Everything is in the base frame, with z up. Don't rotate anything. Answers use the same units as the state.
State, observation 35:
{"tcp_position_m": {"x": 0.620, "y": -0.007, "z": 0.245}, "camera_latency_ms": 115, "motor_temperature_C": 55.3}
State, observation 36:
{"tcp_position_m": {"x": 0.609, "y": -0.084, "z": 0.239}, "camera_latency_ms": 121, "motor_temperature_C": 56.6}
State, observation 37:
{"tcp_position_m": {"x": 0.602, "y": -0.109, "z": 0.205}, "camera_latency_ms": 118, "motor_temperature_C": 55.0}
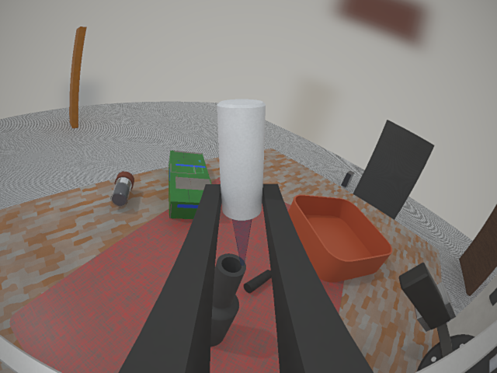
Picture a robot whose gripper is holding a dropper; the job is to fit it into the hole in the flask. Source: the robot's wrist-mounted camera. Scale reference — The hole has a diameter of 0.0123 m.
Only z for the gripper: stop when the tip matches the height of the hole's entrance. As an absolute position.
{"x": 0.602, "y": -0.109, "z": 0.199}
